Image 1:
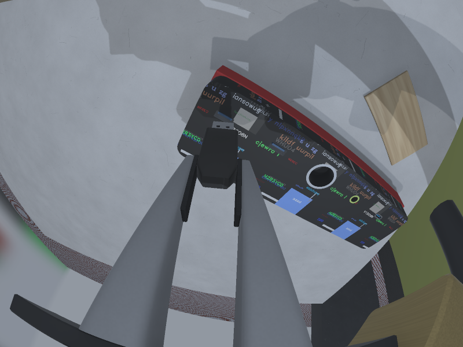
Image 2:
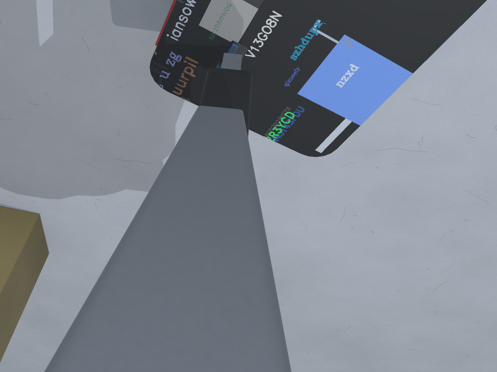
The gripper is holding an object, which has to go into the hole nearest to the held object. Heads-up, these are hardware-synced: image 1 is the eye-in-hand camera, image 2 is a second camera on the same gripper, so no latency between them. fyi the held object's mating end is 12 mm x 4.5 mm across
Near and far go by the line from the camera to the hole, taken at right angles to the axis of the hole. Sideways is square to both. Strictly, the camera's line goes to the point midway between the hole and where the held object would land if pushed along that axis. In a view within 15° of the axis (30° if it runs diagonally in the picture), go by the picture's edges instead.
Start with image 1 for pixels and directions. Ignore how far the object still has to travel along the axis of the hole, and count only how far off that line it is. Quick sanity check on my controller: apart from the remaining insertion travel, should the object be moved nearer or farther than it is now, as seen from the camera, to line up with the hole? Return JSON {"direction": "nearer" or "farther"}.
{"direction": "nearer"}
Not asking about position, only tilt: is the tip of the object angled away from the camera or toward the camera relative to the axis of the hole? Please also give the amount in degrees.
0.9° toward
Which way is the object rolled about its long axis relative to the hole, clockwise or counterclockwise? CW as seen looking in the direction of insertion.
counterclockwise
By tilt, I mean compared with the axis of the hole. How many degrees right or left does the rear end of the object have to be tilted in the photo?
7.7° left.
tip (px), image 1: (223, 125)
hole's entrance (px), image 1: (223, 117)
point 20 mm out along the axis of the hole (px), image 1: (216, 132)
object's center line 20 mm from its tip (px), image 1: (220, 144)
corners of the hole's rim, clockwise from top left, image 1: (216, 110), (234, 119), (230, 125), (213, 116)
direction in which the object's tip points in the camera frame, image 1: [0.04, -0.68, 0.73]
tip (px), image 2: (231, 74)
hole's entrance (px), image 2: (230, 61)
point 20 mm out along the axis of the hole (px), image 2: (218, 110)
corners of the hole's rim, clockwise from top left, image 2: (232, 39), (248, 48), (227, 81), (212, 73)
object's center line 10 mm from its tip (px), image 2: (228, 95)
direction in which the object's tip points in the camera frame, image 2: [0.04, -0.68, 0.73]
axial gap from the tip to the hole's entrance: 7 mm
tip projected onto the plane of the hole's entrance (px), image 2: (235, 58)
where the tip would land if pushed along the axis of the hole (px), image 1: (225, 120)
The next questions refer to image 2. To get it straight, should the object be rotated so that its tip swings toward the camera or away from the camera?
Toward the camera
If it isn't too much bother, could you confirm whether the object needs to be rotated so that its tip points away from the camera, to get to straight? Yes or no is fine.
No
